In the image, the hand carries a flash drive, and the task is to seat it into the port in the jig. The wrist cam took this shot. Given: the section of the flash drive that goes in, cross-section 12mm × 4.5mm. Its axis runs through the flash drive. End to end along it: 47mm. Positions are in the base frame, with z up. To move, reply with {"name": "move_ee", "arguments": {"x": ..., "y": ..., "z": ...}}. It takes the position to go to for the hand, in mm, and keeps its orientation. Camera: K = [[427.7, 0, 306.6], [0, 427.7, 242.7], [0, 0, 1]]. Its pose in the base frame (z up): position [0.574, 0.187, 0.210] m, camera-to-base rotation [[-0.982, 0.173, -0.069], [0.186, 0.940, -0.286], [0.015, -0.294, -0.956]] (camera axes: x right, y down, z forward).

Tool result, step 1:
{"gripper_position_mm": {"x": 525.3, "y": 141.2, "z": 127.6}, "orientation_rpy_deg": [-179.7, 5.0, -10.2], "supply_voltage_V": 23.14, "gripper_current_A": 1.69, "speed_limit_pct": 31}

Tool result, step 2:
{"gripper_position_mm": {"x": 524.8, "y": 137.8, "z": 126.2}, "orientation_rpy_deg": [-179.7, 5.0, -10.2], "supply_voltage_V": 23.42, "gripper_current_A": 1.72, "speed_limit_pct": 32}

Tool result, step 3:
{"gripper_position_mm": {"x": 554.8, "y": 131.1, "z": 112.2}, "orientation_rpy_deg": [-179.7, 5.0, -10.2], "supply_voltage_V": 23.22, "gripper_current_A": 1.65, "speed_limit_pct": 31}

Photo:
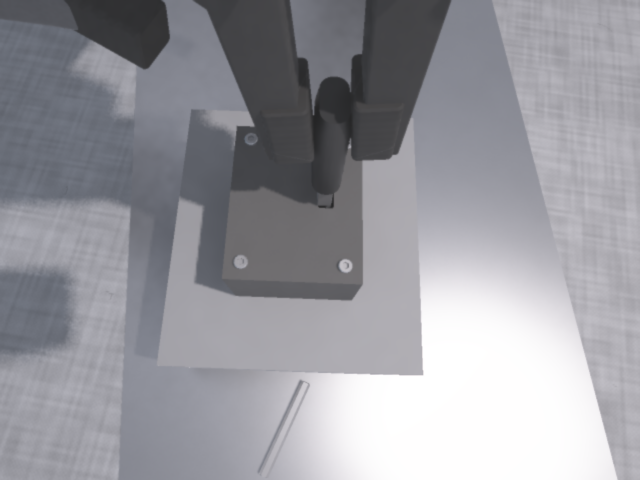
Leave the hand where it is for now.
{"name": "move_ee", "arguments": {"x": 554.8, "y": 131.1, "z": 112.2}}

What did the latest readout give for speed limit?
31%

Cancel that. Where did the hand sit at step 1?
{"x": 525.3, "y": 141.2, "z": 127.6}

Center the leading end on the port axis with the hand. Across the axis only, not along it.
{"name": "move_ee", "arguments": {"x": 554.0, "y": 131.6, "z": 112.2}}
